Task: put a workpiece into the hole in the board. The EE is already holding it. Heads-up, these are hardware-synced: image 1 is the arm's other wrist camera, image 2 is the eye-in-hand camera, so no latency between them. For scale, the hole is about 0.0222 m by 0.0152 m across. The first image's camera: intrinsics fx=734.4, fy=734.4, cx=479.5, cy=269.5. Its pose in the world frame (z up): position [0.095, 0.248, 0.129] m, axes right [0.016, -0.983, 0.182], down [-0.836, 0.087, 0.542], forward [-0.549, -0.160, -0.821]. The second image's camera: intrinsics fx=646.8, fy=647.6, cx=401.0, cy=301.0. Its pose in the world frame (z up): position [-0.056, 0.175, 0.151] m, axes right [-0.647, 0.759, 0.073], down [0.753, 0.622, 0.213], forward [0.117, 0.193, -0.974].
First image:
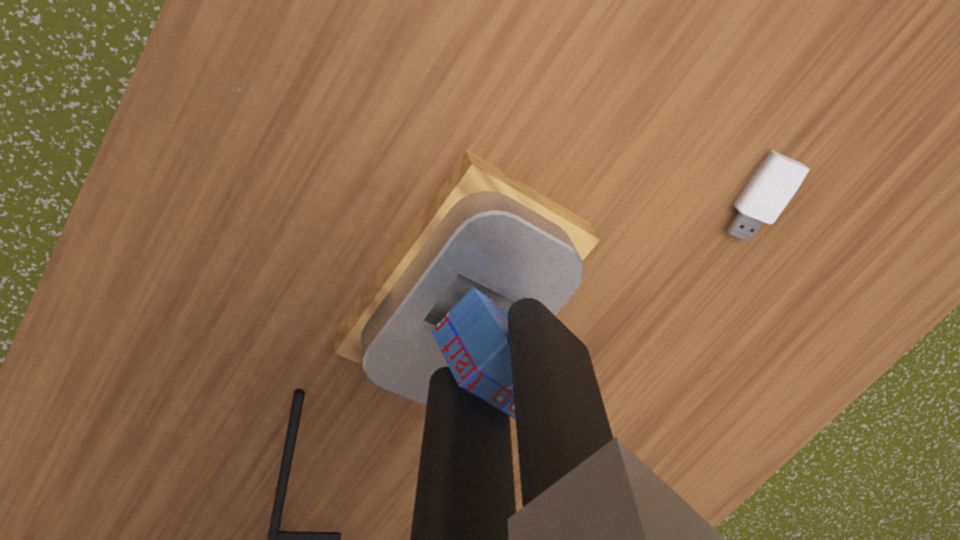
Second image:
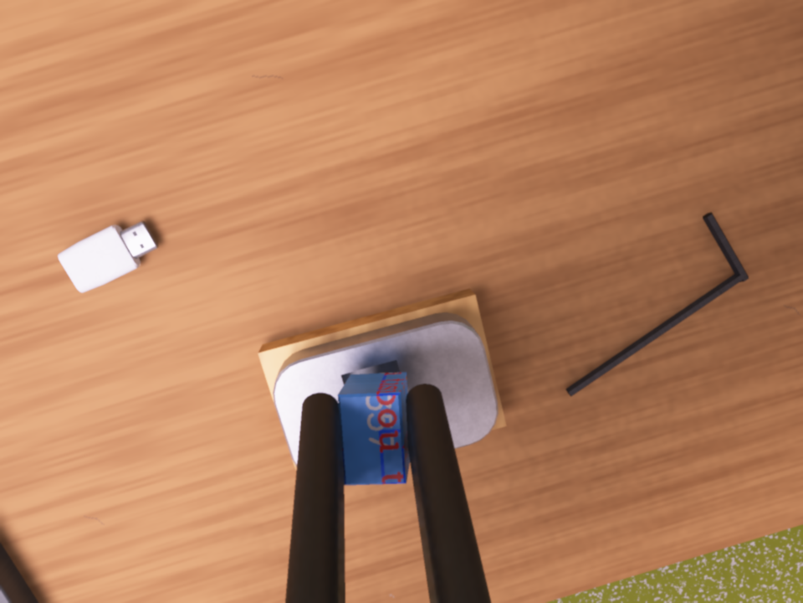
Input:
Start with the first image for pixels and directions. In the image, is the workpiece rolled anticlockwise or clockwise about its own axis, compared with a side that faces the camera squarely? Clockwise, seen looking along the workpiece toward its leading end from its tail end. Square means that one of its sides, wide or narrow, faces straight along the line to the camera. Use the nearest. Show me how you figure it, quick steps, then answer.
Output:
Across its leading end, its midline runs from (462, 347) to (500, 308)
Square to the camera, that would run from (457, 343) to (504, 313)
So it's rolled about 18° anticlockwise
=> Anticlockwise

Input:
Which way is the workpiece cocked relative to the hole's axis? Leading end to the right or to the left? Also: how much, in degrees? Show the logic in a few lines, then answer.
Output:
Leading end at (481, 328)
10 mm back along its center line: (496, 353)
If it were straight, that would be at (489, 355)
The difference has a component of 7.6 px to the right
At about 4.43 px/mm, that's 7.6 / 4.43 = 1.7 mm
Its tail end leans asin(1.7 / 10) = 10° that way, so its leading end points to the left
=> Left, 10 degrees

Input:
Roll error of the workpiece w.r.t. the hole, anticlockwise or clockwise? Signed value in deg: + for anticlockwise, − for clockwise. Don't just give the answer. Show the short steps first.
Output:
Across its leading end, its midline runs from (462, 347) to (500, 308)
Matched to the hole, that would run from (466, 349) to (496, 306)
So it's rolled about 11° clockwise
=> -11

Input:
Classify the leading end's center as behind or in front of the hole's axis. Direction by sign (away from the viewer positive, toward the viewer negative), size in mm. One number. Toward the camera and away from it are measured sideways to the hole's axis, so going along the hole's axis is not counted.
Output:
0.0
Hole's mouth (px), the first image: (478, 315)
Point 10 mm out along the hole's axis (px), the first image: (486, 341)
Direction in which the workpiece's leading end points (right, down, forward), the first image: [-0.35, -0.50, 0.79]
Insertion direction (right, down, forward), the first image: [-0.18, -0.54, 0.82]
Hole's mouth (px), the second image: (379, 405)
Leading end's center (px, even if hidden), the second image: (381, 413)
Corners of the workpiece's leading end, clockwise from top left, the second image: (353, 376), (404, 373), (409, 450), (358, 451)
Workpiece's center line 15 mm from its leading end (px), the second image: (374, 431)
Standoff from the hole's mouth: 5.0 mm
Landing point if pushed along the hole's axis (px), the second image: (380, 406)
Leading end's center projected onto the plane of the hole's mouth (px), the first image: (477, 315)
